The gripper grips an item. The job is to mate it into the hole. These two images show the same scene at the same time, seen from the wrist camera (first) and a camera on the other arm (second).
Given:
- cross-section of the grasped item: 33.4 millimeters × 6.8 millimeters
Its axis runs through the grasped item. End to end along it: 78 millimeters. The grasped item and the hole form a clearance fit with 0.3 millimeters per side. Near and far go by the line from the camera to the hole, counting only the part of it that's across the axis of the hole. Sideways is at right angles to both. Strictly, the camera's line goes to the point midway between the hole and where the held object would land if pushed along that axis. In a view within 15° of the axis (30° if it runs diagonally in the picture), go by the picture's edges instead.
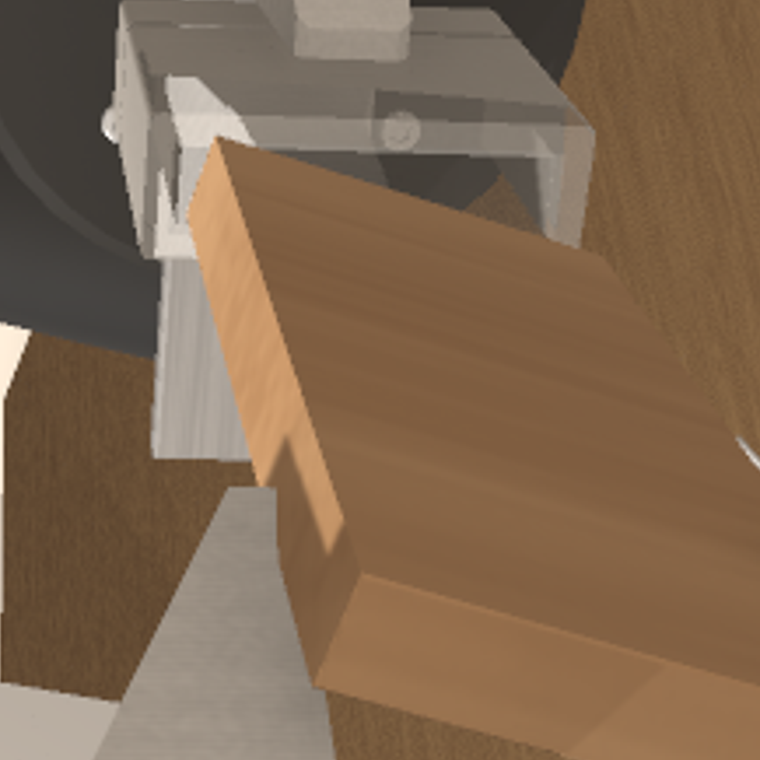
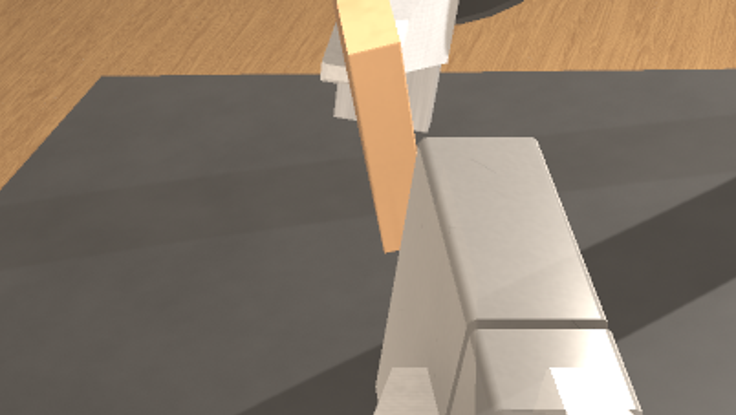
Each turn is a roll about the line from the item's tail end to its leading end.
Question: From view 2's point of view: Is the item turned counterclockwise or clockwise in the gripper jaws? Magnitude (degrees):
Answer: 15.7 deg counterclockwise
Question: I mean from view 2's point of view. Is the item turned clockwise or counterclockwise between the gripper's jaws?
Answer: counterclockwise
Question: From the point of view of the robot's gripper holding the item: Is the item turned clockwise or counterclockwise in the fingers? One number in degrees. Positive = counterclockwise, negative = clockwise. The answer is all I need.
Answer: -15.7
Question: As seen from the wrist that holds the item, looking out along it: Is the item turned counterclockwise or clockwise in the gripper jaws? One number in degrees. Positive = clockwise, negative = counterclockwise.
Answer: +15.7
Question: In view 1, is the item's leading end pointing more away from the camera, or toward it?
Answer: away
